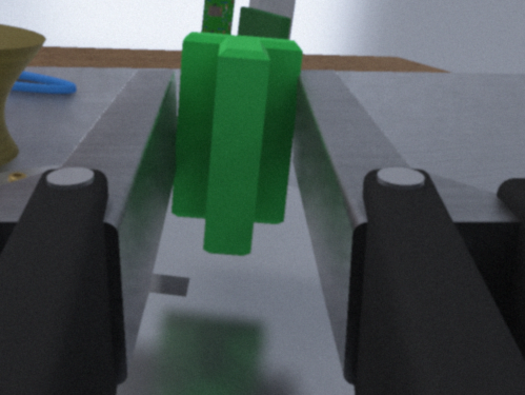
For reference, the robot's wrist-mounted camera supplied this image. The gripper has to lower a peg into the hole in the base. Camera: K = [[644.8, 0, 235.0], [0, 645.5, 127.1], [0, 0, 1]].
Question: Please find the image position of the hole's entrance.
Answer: (122, 300)

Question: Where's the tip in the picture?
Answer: (226, 231)

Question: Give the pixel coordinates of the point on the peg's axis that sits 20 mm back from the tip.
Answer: (236, 128)

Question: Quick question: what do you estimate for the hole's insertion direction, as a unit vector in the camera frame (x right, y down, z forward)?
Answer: [-0.12, 0.96, 0.26]

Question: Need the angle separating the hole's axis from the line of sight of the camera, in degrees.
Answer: 59

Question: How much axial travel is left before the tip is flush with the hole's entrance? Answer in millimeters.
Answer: 12.0 mm

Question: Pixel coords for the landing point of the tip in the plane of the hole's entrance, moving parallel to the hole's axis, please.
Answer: (219, 288)

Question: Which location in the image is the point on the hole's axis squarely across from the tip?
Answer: (127, 239)

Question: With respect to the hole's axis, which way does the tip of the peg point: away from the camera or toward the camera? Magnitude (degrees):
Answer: 1° toward

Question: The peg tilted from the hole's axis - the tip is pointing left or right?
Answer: right

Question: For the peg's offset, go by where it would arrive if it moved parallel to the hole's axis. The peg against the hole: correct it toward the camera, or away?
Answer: toward the camera

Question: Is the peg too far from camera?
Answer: Yes

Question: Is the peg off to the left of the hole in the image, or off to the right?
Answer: It's off to the right.

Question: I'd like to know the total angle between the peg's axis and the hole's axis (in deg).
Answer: 2
